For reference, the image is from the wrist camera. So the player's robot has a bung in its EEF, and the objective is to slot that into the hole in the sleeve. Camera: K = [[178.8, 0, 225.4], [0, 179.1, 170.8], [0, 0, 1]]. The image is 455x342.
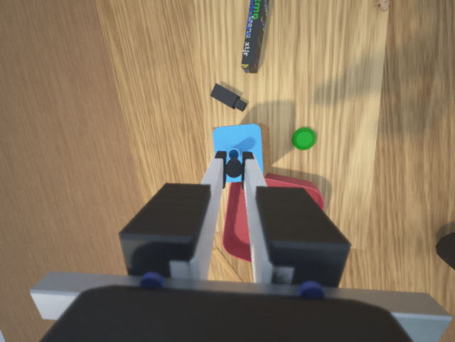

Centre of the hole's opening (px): (233, 154)
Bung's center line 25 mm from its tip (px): (234, 168)
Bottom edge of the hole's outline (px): (233, 159)
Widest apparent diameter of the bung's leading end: 10 px
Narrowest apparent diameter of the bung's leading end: 10 px
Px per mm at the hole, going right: 0.8
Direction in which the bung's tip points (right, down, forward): [0.05, -0.22, 0.97]
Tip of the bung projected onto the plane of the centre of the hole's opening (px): (235, 156)
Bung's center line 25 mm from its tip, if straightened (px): (233, 166)
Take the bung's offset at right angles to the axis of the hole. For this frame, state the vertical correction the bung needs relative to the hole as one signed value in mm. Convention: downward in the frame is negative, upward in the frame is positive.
+2.4 mm
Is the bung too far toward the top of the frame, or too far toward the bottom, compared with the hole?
Too far toward the bottom
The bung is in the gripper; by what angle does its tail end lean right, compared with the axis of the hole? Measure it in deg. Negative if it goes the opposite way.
1
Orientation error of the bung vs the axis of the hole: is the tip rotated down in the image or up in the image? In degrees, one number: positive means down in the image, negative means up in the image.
-3
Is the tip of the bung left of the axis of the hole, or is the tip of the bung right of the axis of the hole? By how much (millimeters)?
Right, 2.2 mm
